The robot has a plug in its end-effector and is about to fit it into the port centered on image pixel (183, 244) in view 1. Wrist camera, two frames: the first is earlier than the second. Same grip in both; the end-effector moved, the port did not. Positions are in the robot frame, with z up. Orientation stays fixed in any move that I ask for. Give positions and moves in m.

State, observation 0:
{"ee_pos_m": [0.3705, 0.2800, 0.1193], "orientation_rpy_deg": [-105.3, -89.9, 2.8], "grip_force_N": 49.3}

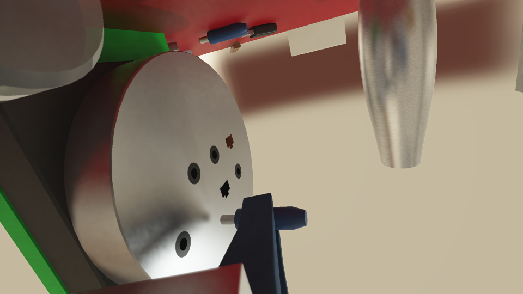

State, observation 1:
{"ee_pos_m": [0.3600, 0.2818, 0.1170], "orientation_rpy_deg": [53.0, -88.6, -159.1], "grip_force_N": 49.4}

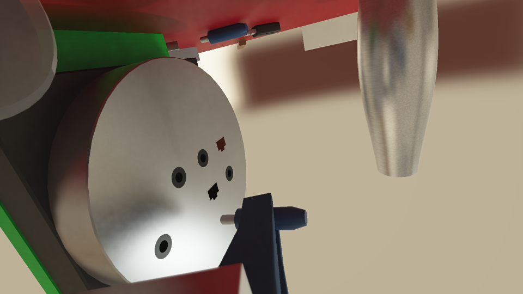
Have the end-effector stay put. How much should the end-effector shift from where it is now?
[0.0000, 0.0000, 0.0000]
